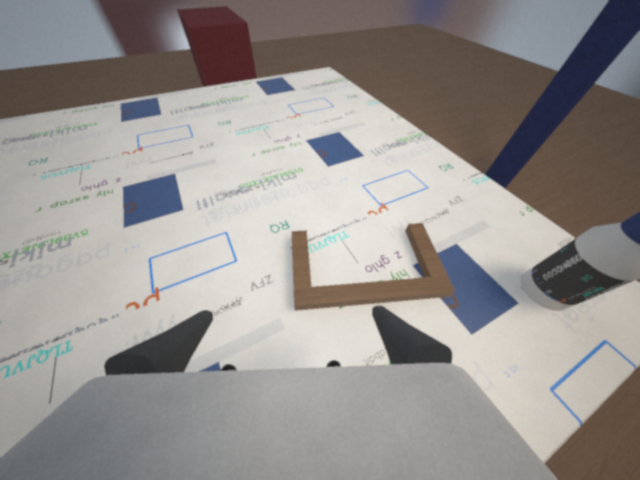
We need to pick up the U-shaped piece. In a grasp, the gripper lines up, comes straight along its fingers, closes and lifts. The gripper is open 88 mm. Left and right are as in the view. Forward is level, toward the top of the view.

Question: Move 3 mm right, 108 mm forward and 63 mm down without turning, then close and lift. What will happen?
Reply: A finger catches its edge, and pushes it aside.

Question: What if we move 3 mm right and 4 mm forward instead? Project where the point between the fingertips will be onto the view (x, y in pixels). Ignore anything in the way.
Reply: [298, 306]

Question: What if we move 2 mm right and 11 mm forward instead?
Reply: [298, 295]

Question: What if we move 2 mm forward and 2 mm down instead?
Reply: [294, 310]

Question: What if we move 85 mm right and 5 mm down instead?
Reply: [441, 318]

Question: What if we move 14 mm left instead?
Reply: [268, 313]

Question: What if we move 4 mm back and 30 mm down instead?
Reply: [296, 335]

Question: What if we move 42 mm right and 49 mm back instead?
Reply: [382, 426]

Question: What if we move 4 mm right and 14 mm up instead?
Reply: [300, 304]
